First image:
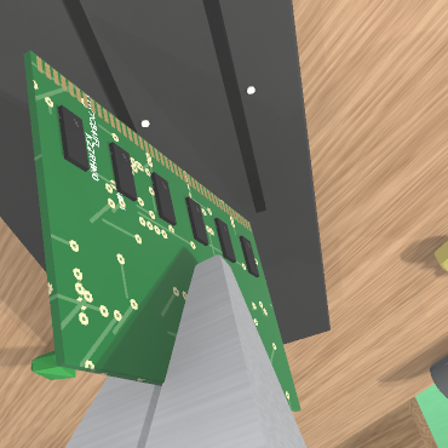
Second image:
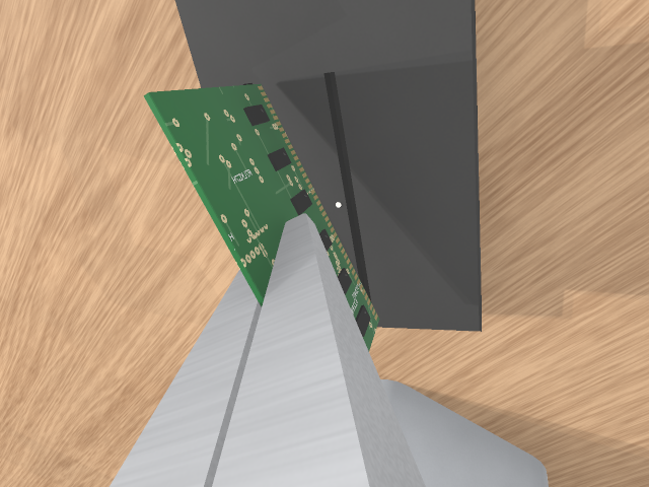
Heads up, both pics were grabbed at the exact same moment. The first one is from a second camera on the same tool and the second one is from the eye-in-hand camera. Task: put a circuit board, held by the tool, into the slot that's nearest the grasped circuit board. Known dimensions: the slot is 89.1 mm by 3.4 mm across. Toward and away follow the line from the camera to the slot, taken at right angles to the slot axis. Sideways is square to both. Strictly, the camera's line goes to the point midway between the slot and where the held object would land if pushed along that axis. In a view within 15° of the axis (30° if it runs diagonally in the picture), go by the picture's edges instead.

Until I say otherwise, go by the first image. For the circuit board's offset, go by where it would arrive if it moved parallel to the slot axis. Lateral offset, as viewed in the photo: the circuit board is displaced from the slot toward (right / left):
Right

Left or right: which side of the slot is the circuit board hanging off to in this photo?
right

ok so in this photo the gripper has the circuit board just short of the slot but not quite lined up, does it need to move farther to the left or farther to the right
farther to the left

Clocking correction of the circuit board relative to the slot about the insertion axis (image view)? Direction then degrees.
CW 20 deg

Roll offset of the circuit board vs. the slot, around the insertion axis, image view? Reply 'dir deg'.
ccw 20

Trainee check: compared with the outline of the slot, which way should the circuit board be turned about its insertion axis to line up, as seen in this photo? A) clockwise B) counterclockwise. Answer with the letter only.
A

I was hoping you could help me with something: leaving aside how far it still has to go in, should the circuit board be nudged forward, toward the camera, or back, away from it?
forward

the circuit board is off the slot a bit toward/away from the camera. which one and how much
away, 3 mm

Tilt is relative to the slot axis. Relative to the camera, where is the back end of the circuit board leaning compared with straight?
Away from the camera

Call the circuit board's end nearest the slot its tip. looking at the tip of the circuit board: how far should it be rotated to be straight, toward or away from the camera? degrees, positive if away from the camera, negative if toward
+12°
